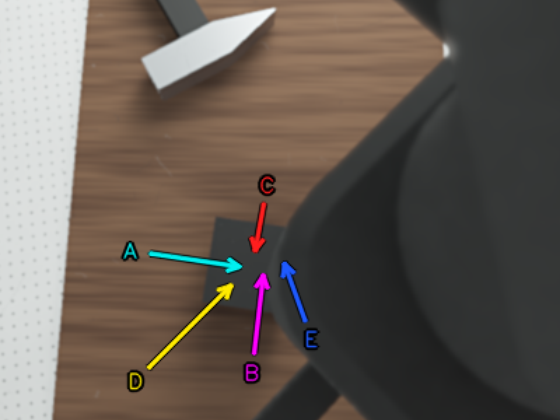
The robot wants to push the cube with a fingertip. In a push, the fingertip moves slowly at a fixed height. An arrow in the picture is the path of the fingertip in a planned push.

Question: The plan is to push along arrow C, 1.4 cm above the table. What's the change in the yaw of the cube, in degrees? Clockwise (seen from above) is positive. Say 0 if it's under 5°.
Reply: 0
